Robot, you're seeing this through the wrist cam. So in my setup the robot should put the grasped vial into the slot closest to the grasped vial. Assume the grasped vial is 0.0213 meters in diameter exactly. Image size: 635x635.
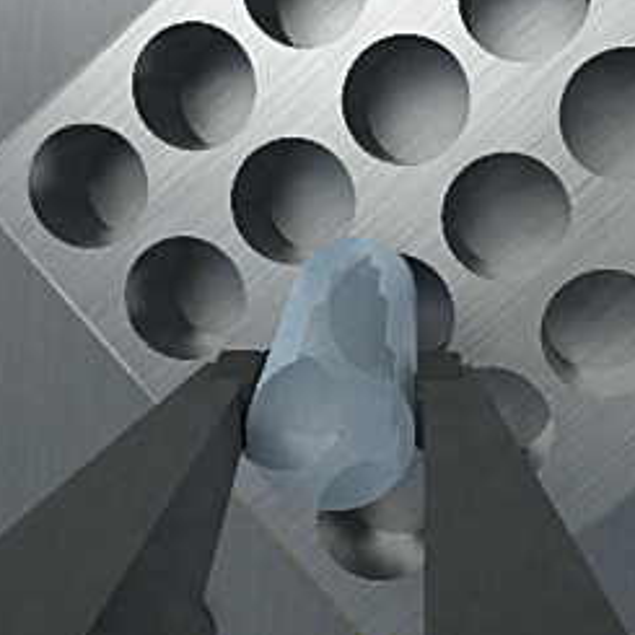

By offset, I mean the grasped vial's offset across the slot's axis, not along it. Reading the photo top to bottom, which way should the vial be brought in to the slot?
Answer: Toward the bottom
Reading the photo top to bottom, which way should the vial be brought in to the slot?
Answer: Toward the bottom
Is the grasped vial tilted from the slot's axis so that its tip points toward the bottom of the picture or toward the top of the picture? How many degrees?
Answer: Up, 10°
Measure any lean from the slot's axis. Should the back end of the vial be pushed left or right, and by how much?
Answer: Left, 7°
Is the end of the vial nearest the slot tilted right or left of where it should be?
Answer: left
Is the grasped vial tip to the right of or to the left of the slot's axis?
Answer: Left
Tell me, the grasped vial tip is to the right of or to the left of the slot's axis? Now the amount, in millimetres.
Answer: Left, 5 mm
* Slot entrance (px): (391, 315)
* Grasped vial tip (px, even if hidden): (355, 293)
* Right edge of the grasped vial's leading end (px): (409, 292)
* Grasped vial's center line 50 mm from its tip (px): (337, 395)
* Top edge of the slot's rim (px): (391, 252)
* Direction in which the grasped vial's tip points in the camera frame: [0.00, -0.30, 0.95]
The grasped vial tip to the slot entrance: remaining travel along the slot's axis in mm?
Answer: Unclear when looking along the axis: roughly 1 to 24 mm. A look from the side would help.
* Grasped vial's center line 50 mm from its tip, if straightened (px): (294, 333)
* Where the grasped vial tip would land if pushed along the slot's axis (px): (361, 289)
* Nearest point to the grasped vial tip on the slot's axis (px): (386, 320)
